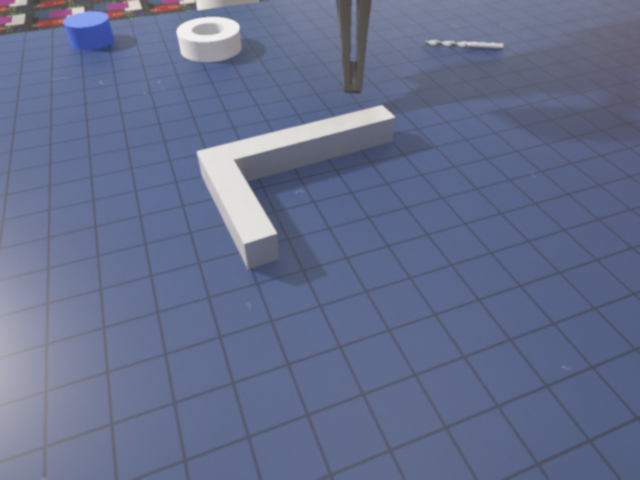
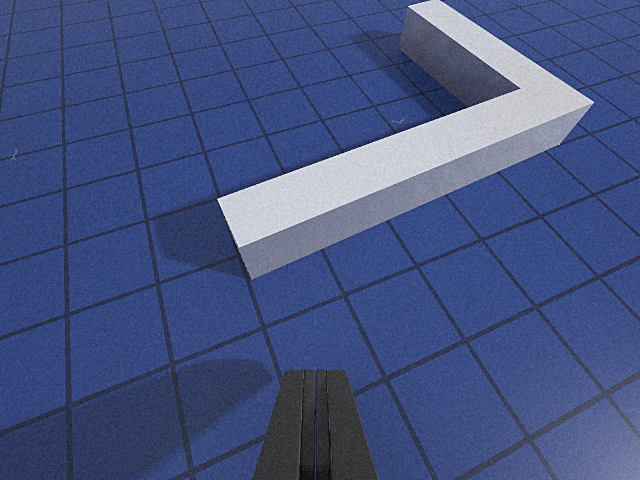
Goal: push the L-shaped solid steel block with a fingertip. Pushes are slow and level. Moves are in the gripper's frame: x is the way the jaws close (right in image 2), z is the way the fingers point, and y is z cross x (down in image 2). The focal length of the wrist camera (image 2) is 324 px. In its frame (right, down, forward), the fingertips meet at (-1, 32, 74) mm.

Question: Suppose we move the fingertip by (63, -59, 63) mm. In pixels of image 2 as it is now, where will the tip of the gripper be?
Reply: (484, 127)

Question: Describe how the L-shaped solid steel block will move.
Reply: It slides along with almost no turn.

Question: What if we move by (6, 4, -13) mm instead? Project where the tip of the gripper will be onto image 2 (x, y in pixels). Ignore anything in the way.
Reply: (347, 443)

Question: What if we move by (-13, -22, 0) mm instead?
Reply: (251, 287)

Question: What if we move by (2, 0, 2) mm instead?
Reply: (325, 373)

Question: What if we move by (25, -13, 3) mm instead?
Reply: (423, 318)
